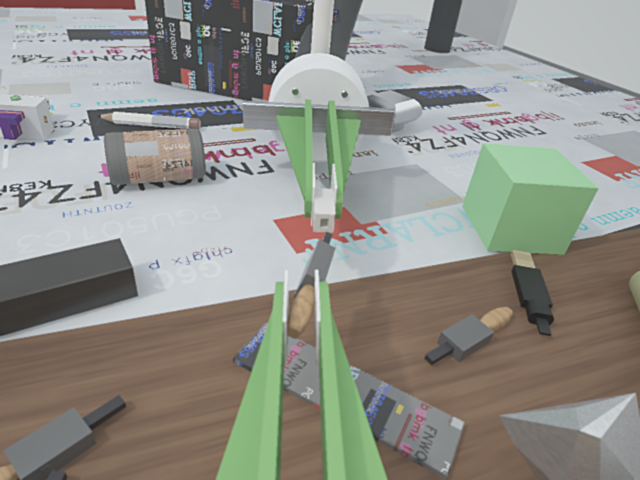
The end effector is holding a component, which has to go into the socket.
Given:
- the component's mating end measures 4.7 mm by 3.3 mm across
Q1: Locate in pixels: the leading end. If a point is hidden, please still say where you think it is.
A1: x=327, y=236
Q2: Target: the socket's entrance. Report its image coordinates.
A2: x=324, y=223
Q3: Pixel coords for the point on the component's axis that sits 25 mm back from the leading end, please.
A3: x=316, y=268
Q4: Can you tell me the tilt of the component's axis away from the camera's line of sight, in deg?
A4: 35
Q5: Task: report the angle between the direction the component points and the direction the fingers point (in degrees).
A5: 14
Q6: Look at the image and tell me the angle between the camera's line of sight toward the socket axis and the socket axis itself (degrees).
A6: 34
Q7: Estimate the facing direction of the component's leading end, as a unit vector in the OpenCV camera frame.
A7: [0.20, -0.55, 0.81]
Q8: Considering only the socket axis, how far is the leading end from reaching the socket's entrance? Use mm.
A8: 7.8 mm
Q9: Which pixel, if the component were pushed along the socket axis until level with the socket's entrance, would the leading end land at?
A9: x=327, y=226
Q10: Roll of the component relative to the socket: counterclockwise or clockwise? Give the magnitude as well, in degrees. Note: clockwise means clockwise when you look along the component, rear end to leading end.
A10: Can't tell exactly from this view: probably between 40° clockwise and 12° clockwise. I'd look again from closer, or from another side.
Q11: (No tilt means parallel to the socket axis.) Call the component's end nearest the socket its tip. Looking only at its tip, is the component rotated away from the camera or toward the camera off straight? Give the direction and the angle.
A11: Away from the camera, 2°
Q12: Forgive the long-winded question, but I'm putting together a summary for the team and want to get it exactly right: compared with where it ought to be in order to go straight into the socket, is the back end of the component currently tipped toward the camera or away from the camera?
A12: Toward
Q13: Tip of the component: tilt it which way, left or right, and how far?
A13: 13° to the left
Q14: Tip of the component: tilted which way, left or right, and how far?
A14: 13° to the right
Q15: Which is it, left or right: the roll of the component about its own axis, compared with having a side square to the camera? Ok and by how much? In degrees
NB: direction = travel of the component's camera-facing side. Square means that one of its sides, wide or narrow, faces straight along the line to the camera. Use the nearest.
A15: Unclear from this view: probably between 14° left and 14° right. A closer look or another angle would help.
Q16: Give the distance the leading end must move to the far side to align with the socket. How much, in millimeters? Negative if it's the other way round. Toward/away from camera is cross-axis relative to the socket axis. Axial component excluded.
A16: -2.2
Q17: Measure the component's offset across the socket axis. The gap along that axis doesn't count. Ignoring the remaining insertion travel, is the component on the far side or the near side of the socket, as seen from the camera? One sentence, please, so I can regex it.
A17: It is on the far side.
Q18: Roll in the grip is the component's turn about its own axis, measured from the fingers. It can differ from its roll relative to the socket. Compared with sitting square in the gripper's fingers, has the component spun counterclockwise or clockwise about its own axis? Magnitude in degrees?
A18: Can't tell exactly from this view: probably between 37° clockwise and 9° clockwise. A closer look or another angle would help.
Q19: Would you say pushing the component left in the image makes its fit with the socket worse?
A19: No
